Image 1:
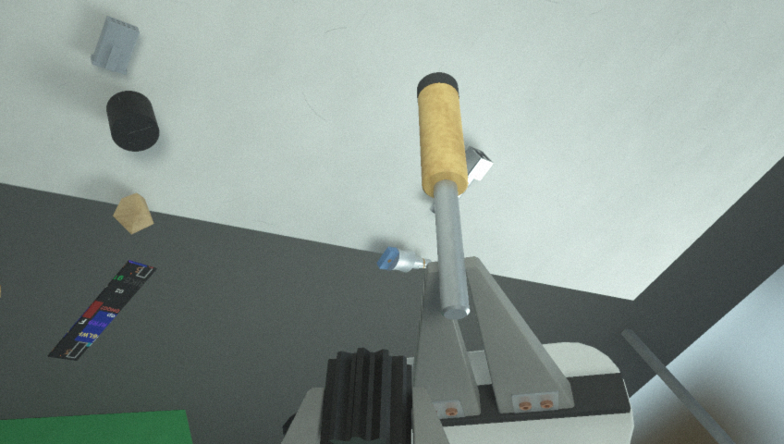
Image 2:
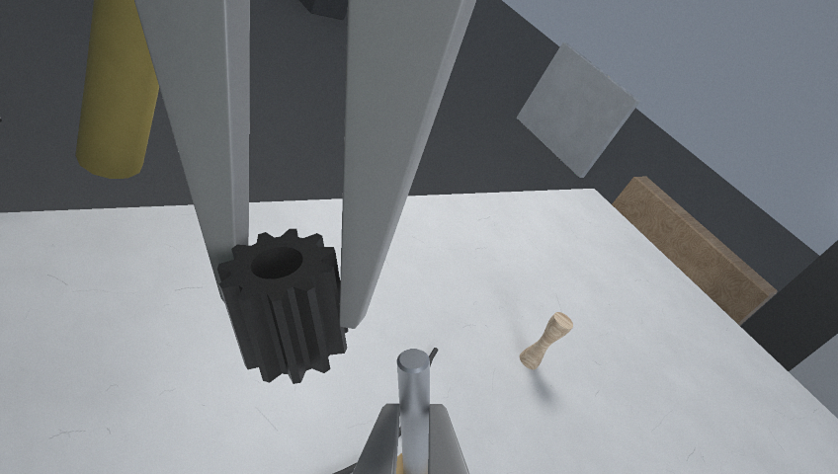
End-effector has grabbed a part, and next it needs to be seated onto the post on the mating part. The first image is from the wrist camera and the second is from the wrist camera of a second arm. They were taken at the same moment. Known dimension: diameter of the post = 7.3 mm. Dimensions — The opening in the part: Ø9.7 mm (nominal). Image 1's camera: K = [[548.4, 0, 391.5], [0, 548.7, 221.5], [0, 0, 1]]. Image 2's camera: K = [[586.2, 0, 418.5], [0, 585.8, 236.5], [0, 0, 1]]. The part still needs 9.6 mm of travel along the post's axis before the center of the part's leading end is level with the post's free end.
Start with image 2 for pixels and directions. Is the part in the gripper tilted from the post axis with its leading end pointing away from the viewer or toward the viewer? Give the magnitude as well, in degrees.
Toward, 1 degree
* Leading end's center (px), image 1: [369, 365]
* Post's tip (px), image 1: [455, 314]
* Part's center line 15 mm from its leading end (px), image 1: [366, 423]
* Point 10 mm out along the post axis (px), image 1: [458, 350]
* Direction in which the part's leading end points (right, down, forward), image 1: [0.03, -0.79, 0.61]
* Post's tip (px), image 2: [413, 358]
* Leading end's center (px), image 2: [296, 342]
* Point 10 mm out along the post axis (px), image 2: [412, 326]
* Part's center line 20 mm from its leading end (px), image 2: [278, 268]
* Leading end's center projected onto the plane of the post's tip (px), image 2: [302, 373]
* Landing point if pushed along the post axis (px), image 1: [370, 331]
